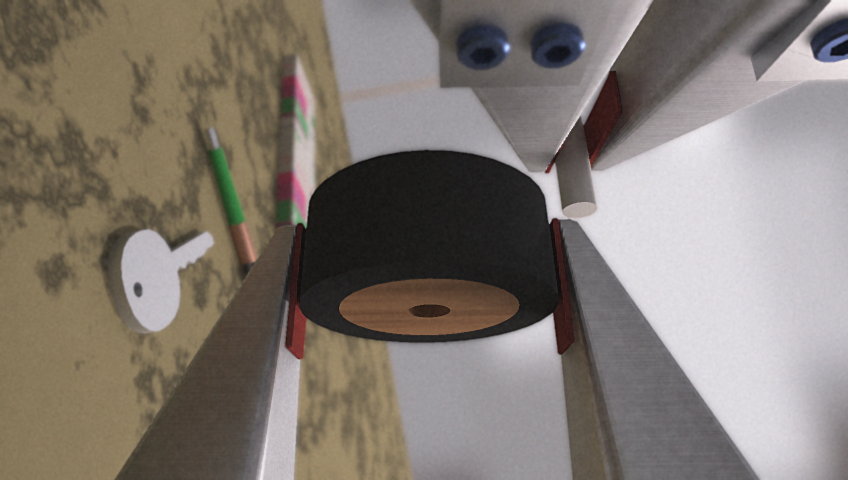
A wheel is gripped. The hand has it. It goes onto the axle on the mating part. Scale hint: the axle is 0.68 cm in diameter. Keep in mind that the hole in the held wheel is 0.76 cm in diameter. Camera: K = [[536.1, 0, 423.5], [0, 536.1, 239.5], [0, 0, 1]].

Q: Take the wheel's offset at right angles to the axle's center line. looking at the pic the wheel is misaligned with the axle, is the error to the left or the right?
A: to the left
